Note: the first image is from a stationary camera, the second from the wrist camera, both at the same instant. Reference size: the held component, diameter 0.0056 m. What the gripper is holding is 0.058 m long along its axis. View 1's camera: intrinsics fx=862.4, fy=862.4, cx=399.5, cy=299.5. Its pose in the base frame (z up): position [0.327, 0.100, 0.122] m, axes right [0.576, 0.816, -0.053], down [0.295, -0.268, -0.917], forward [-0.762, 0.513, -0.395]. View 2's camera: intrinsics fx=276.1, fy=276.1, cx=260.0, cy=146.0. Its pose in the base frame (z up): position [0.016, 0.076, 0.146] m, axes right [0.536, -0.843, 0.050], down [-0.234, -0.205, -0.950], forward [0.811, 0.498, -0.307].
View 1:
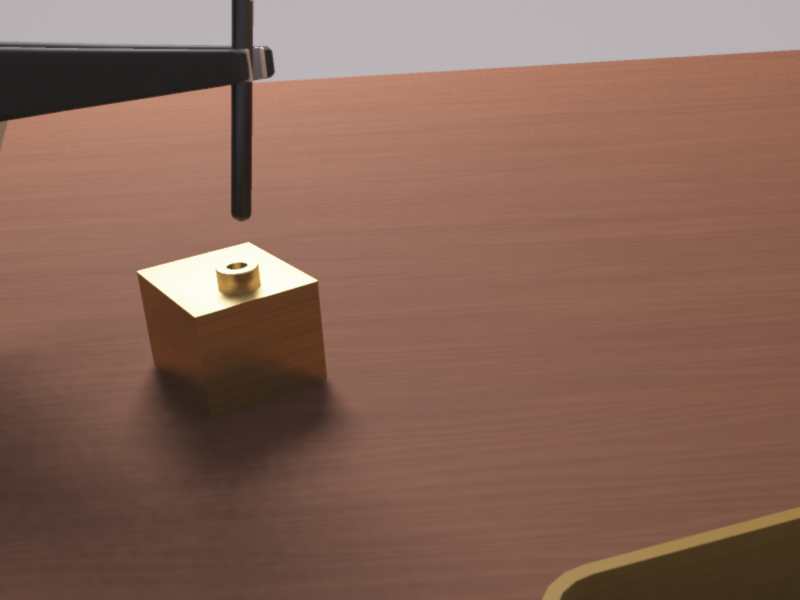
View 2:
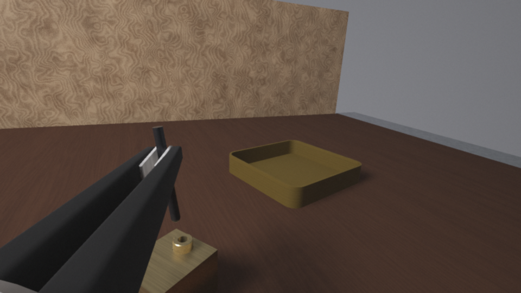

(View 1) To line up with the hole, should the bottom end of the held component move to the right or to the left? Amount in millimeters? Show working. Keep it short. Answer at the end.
Leading end at (241, 221), hole at (236, 265)
Gap along the axis ≈ 11.8 mm
Pushed straight in, it lands at (246, 261)
Its miss has a component of 10.0 px to the right
Scale that way ≈ 3.62 px/mm
Offset = 10.0 / 3.62 = 2.8 mm
Final answer: Left, 2.8 mm

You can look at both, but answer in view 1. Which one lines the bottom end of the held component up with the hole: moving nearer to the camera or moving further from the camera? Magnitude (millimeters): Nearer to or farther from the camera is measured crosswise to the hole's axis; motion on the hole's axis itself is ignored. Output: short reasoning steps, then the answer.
View 1: leading end at (241, 221), hole at (236, 265)
View 2: leading end at (176, 221), hole at (182, 239)
Let g be the gap along the axis, d the offset away from view 1's camera, and s the offset to the right in view 1
s ≈ 2.8 mm
In view 1 it looks 12.0 mm out along the axis: 0.94 g + 0.34 d = 12.0
In view 2 it looks -3.3 mm across the axis (right is positive): -0.95 d - 0.31 s = -3.3
Solving: g = 11.8 mm, d = 2.6 mm
Final answer: Nearer, 2.6 mm

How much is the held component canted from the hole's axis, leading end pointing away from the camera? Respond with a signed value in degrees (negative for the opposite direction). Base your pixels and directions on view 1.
-5

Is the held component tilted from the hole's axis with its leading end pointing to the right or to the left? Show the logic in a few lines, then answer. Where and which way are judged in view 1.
Leading end at (241, 221)
50 mm back along its center line: (242, 32)
If it were straight, that would be at (216, 33)
The difference has a component of 26.1 px to the right
At about 3.94 px/mm, that's 26.1 / 3.94 = 6.6 mm
Its top leans asin(6.6 / 50) = 8° that way, so its leading end points to the left
Final answer: Left
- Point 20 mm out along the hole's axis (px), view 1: (227, 196)
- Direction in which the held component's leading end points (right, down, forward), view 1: [-0.06, 0.96, 0.28]
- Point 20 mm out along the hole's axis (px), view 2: (181, 210)
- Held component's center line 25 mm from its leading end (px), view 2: (168, 182)
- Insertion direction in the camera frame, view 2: [-0.05, 0.95, 0.31]
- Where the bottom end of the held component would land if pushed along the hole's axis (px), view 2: (177, 238)

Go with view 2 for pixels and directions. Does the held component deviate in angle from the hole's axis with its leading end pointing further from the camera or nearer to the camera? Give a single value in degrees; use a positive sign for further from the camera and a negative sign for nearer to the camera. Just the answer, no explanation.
-6

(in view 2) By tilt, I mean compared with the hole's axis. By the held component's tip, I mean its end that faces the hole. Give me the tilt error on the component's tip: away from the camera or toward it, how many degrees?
Toward the camera, 6°
